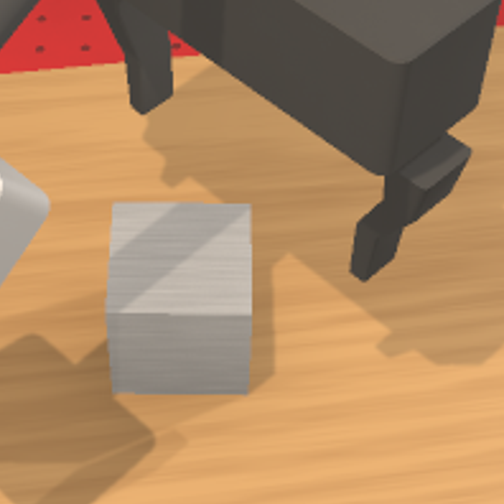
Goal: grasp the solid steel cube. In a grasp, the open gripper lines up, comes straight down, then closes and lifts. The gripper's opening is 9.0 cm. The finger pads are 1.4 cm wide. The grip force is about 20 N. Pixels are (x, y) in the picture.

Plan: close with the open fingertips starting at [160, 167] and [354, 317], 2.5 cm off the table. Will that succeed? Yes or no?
No
